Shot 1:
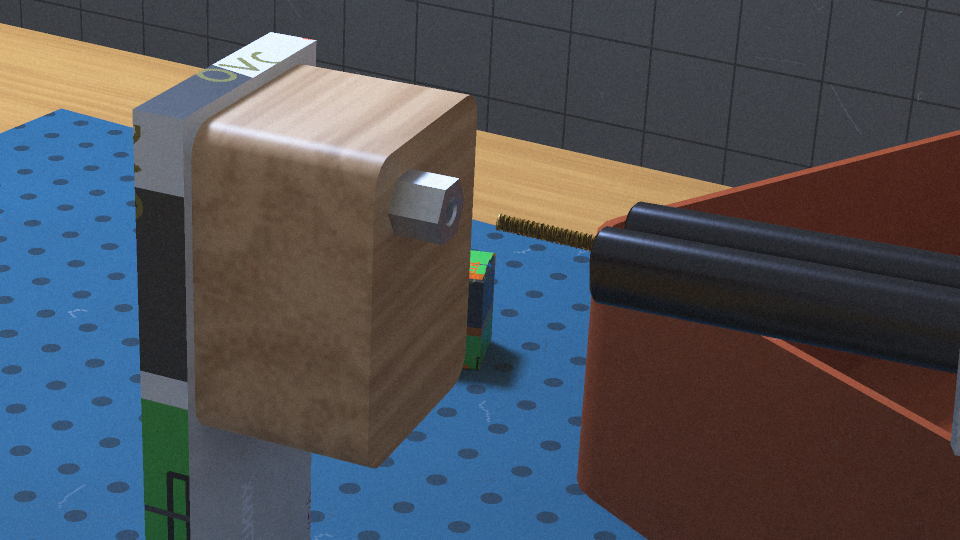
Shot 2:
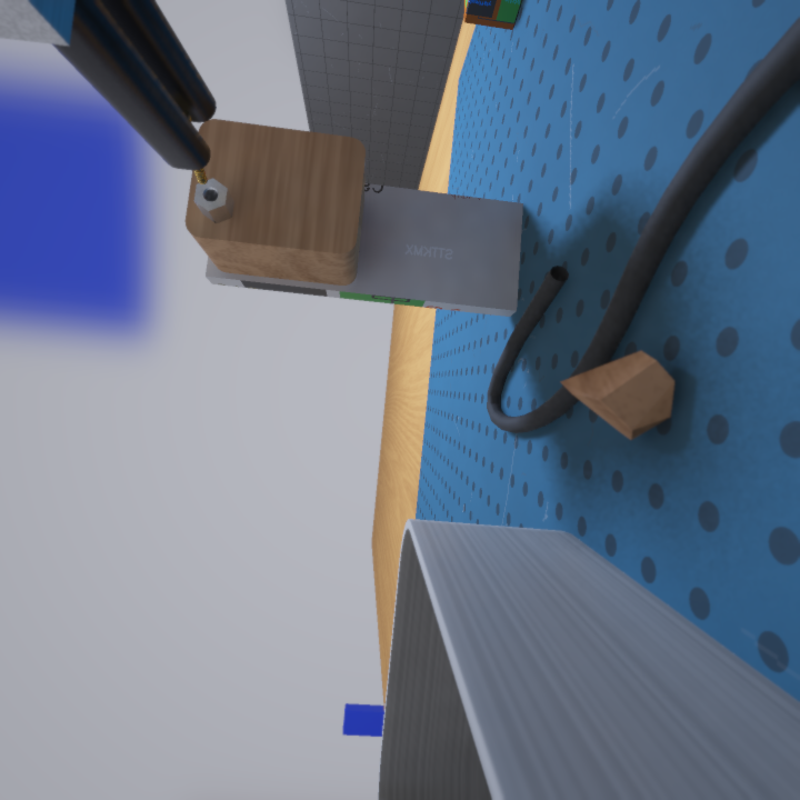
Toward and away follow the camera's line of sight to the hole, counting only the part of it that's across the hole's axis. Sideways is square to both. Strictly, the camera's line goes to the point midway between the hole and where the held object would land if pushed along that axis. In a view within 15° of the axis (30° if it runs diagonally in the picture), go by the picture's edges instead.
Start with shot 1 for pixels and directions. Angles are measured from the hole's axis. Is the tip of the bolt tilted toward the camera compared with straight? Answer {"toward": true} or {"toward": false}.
{"toward": true}

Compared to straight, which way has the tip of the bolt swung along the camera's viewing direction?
Toward the camera
